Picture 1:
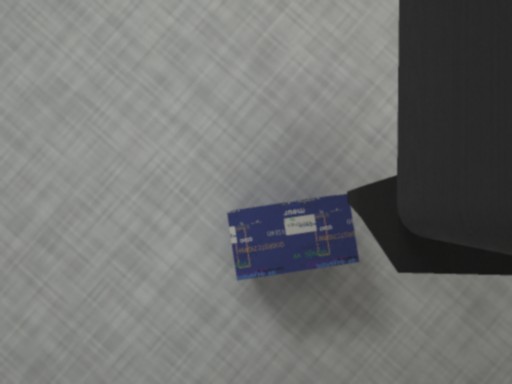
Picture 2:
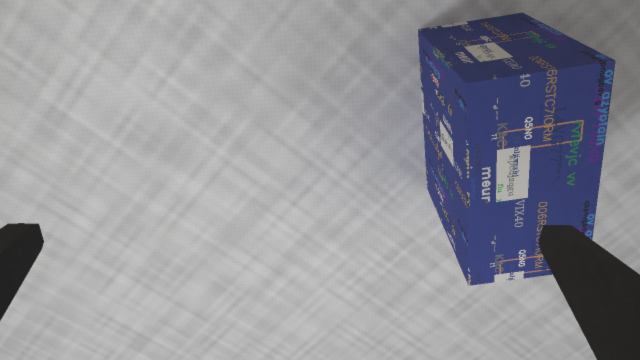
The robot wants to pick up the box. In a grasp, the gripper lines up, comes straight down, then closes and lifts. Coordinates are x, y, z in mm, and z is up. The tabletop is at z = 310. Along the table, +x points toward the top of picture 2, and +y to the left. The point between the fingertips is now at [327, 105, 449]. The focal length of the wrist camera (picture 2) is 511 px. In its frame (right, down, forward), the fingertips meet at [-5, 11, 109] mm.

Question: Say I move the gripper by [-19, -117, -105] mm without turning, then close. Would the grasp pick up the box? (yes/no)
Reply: no

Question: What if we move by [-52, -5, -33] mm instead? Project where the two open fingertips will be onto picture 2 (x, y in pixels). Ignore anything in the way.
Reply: [147, 308] and [479, 307]

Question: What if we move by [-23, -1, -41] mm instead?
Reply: [126, 218] and [474, 219]

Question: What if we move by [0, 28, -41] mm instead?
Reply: [7, 149] and [386, 152]

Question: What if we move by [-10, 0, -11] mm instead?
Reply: [72, 240] and [514, 241]
